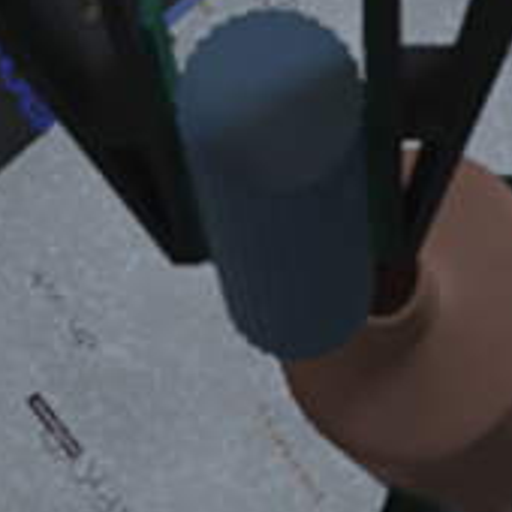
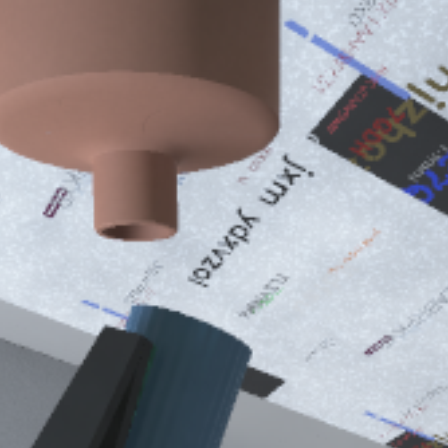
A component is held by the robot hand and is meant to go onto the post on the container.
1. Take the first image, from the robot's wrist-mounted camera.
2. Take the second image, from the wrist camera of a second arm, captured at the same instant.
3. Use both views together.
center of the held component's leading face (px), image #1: (298, 286)
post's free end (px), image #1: (383, 276)
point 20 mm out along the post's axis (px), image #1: (340, 209)
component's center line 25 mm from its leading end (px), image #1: (272, 114)
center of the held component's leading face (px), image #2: (192, 330)
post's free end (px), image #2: (136, 232)
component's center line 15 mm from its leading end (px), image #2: (160, 426)
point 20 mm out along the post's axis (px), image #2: (141, 378)
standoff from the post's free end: 13 mm
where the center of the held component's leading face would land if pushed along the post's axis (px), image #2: (190, 240)
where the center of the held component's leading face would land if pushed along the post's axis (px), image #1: (329, 322)
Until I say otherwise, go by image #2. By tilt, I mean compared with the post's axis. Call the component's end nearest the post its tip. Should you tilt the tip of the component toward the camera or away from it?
toward
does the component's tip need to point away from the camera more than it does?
no
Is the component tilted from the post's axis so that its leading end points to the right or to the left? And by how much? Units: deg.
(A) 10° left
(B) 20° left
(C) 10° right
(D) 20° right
D
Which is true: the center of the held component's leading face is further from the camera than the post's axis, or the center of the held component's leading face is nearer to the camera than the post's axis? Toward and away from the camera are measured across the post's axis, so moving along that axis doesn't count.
further
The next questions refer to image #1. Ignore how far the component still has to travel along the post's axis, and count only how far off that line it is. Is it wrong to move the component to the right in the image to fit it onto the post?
No
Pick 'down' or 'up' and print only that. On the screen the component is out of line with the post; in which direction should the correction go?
up
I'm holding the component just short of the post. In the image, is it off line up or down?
down
